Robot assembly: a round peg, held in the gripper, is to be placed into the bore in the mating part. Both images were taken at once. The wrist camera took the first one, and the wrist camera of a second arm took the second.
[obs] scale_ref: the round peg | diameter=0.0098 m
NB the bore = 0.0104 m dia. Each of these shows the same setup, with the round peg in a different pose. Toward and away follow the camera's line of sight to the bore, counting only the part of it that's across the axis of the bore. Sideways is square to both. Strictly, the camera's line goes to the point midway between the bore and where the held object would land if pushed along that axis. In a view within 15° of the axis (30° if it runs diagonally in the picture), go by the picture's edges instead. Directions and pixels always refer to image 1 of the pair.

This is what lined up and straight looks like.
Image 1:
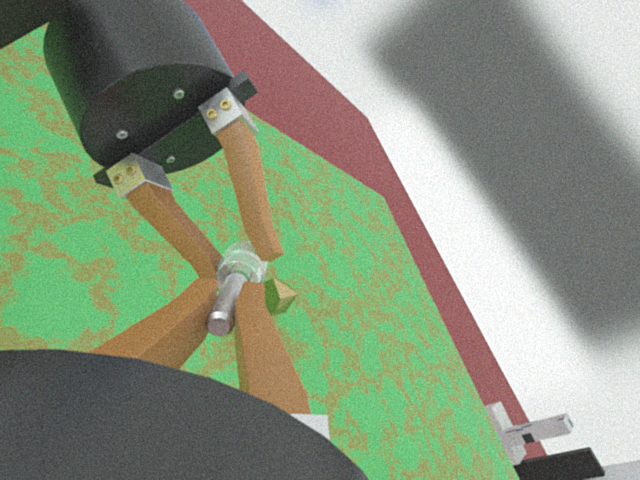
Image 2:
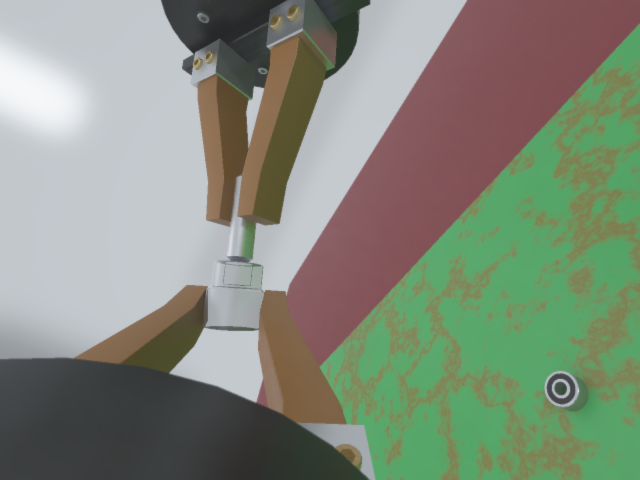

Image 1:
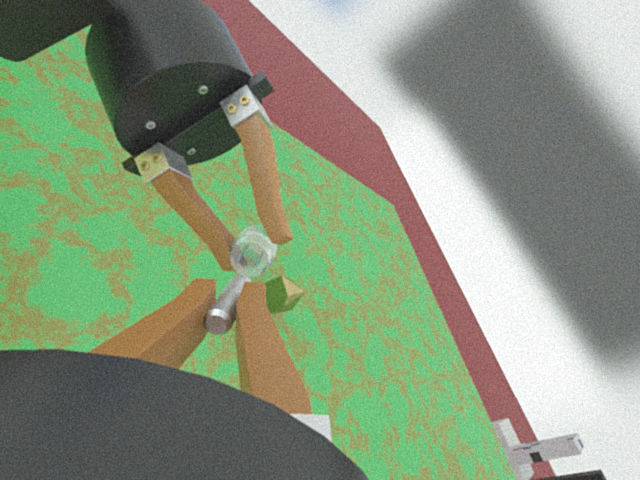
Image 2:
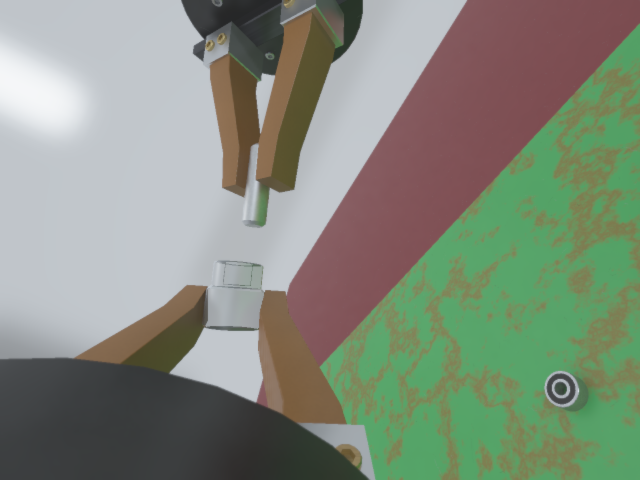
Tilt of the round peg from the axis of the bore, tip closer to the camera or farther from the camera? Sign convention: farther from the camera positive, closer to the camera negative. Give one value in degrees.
0

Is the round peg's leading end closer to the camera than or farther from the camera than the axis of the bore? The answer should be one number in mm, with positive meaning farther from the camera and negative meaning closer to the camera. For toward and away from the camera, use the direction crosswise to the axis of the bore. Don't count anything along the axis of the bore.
+5.0

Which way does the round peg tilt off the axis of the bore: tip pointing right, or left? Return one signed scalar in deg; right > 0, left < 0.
+3

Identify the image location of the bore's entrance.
(249, 259)

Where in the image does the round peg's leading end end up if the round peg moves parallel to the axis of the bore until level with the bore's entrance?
(248, 269)

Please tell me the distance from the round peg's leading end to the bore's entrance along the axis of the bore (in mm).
16.1

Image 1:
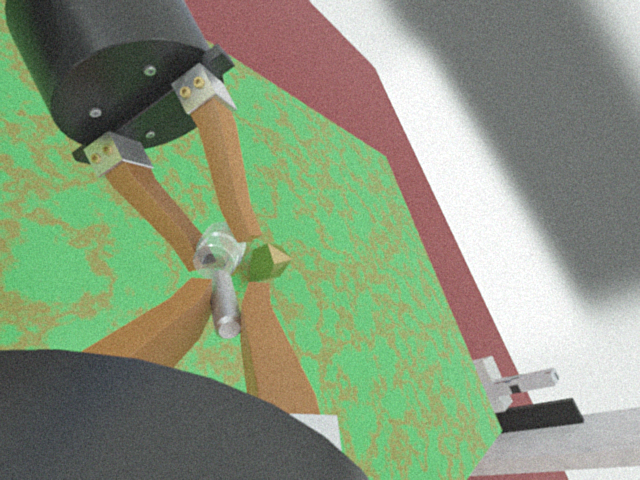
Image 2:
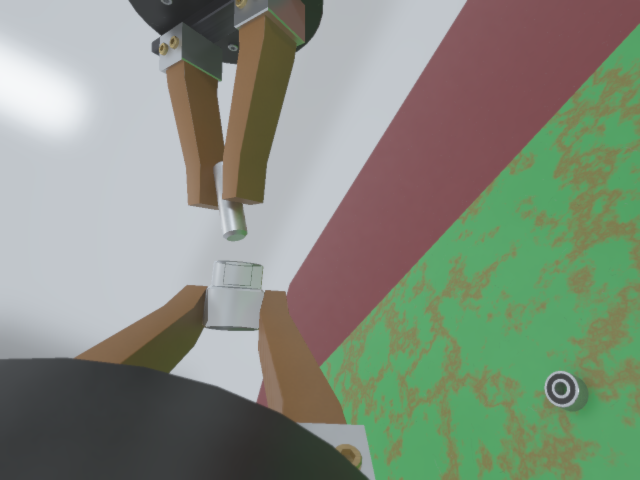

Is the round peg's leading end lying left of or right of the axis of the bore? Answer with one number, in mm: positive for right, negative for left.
+4.6

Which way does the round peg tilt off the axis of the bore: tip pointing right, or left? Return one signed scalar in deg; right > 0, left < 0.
-17

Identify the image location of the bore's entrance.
(214, 263)

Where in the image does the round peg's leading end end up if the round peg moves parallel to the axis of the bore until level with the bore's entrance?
(224, 266)

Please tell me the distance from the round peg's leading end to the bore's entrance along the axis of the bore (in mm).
10.6
